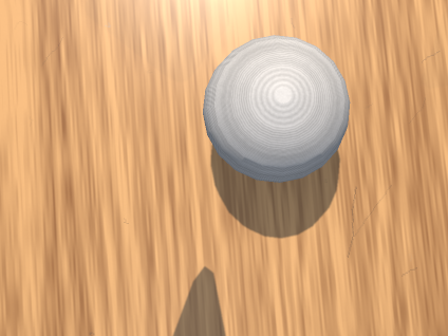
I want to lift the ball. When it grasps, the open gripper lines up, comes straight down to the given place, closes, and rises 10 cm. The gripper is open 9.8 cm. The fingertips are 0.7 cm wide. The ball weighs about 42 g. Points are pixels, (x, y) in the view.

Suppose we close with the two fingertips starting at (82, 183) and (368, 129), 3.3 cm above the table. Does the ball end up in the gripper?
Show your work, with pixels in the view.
Way in: clear.
The fingers overlap it by 1.6 cm from their tips.
They only catch its edge, so the first finger pushes it aside.
Answer: No
